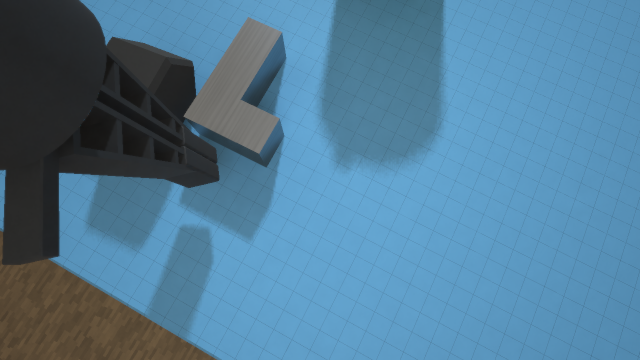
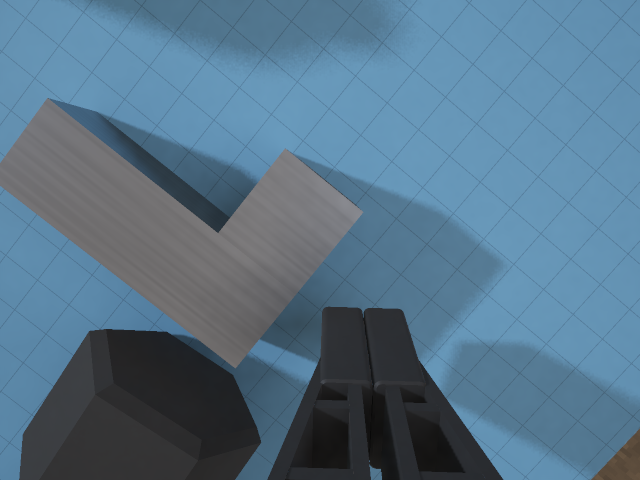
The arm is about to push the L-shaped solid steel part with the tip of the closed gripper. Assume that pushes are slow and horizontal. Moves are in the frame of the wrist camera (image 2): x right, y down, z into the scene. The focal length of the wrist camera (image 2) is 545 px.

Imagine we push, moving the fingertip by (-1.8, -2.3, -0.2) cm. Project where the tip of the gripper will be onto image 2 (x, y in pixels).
(294, 254)

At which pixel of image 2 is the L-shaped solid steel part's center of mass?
(195, 227)

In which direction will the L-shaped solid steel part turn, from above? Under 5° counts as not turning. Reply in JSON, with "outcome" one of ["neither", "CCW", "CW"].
{"outcome": "CCW"}

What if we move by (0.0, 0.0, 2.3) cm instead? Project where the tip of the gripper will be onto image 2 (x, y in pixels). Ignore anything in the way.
(355, 328)

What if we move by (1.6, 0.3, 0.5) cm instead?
(417, 352)

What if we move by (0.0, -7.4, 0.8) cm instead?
(359, 74)

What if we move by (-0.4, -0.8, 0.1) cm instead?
(345, 313)
